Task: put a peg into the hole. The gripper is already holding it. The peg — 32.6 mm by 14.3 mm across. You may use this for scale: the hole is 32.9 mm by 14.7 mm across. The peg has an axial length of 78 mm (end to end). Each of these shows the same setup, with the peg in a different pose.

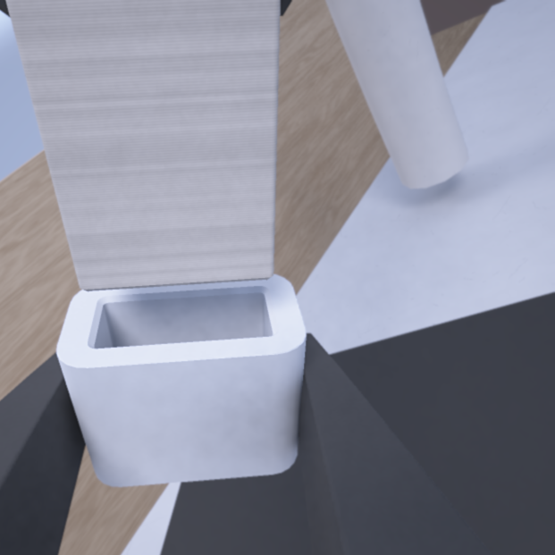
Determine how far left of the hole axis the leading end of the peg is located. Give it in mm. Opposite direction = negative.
0.0
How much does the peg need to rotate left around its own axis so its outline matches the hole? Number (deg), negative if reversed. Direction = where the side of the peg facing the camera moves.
0.0
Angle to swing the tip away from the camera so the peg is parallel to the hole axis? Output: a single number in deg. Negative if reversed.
0.0
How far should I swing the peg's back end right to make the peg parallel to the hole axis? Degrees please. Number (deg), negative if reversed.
0.0
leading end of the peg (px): (178, 267)
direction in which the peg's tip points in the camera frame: [0.03, 0.79, 0.61]

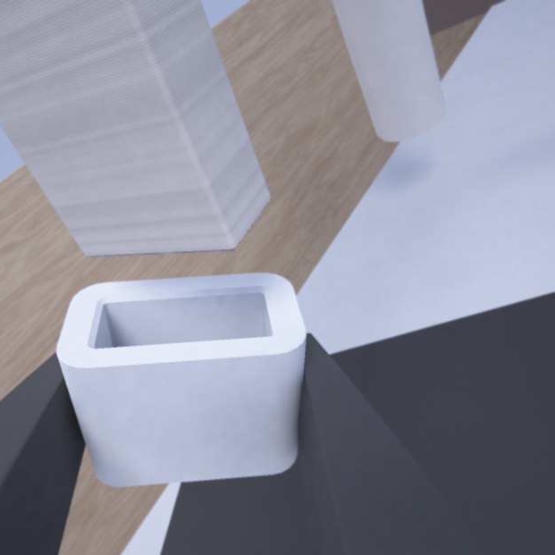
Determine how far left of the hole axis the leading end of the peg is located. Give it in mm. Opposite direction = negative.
-0.1
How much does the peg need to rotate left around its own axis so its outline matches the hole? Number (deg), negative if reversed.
-31.7
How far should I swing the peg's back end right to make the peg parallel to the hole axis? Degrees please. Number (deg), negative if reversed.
19.1
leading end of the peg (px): (175, 233)
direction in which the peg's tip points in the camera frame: [0.35, 0.73, 0.59]

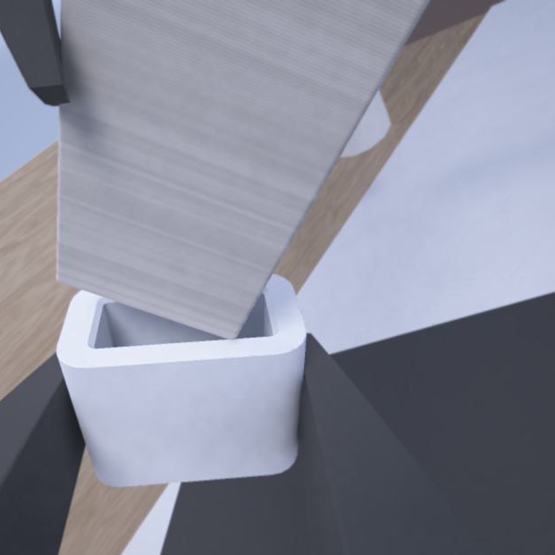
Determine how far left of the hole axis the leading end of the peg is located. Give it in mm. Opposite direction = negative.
4.2
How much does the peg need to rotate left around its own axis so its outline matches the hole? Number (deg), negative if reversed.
-13.2
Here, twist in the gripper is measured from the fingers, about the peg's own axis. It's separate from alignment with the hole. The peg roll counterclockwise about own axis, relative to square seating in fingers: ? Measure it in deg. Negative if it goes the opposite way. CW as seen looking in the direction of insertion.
-26.7
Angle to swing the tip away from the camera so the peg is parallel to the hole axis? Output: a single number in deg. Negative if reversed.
-21.3
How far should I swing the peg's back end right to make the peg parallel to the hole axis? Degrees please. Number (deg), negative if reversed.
-14.9
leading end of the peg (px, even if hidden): (157, 285)
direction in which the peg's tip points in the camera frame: [-0.29, 0.53, 0.80]

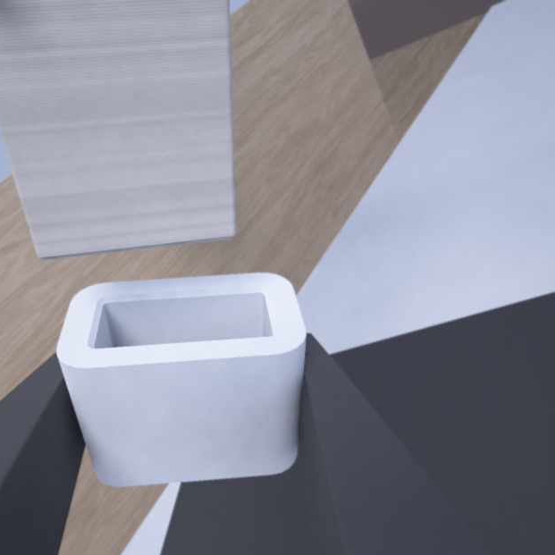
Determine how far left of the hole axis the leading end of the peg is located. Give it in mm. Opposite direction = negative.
6.2
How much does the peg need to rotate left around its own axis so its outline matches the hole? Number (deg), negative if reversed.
6.2
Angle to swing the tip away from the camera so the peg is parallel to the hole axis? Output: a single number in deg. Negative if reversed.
0.0
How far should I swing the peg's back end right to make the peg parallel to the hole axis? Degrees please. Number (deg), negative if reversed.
0.0
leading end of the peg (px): (138, 232)
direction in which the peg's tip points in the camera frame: [0.03, 0.79, 0.61]

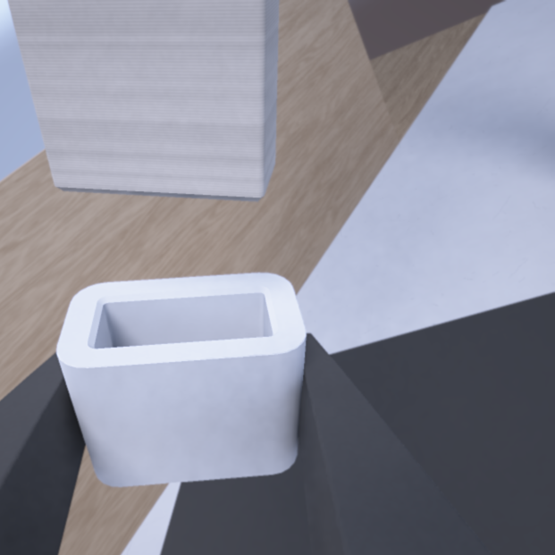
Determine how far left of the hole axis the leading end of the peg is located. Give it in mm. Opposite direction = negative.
0.0
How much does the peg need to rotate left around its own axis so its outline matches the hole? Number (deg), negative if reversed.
-15.2
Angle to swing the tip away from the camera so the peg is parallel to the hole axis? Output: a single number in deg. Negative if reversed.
0.0
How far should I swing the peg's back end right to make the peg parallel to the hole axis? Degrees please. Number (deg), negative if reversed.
0.0
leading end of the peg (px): (169, 180)
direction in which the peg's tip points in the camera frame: [0.03, 0.79, 0.61]

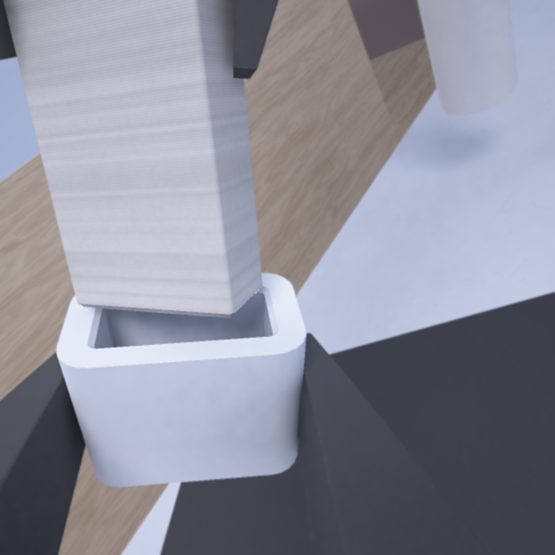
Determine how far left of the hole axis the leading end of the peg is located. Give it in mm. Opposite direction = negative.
2.3
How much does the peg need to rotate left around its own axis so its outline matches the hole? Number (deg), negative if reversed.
-27.7
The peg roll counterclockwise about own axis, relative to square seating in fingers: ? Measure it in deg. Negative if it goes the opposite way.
-23.0
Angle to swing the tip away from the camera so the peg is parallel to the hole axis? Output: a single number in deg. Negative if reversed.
15.2
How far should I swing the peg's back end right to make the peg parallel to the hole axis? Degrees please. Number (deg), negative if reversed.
2.3
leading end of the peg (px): (169, 300)
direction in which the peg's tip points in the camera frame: [0.11, 0.92, 0.39]

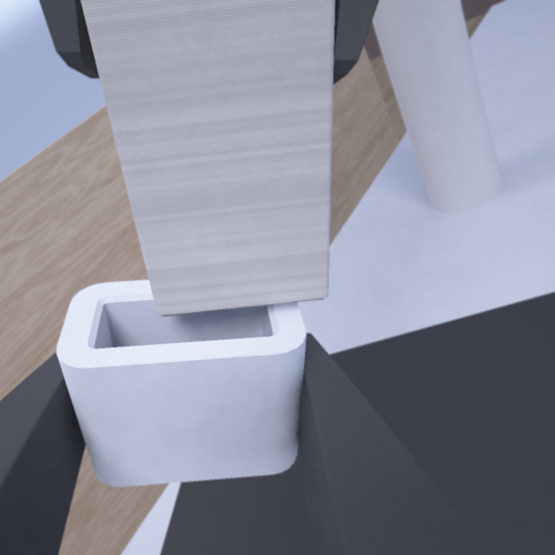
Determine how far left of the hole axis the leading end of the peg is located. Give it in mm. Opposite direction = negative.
-11.5
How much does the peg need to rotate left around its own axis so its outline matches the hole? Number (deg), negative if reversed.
-1.8
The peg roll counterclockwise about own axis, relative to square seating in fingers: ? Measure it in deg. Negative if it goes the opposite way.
3.4
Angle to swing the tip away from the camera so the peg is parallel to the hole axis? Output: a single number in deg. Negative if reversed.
-0.4
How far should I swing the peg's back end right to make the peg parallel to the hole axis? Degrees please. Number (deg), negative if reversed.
4.1
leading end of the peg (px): (241, 290)
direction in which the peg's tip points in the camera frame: [0.10, 0.78, 0.62]
